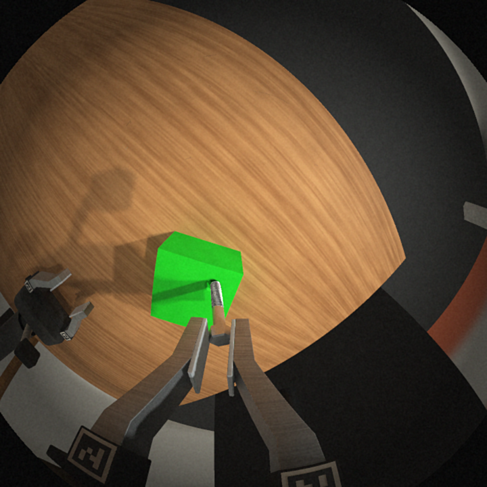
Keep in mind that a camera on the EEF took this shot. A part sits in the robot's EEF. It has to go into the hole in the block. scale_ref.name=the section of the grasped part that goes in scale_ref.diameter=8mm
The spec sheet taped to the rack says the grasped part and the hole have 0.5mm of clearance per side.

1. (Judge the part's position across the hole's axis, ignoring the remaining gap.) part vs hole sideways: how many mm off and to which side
2.3 mm, right
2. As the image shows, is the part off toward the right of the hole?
Yes
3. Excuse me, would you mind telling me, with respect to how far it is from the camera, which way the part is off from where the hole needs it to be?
Too near the camera
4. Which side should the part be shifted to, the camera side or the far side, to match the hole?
The far side, 3.9 mm.
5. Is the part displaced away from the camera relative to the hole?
No
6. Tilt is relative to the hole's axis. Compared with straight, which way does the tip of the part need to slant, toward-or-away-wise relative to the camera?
Away from the camera
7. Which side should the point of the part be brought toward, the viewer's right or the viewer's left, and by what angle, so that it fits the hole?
The viewer's right, 8.0°
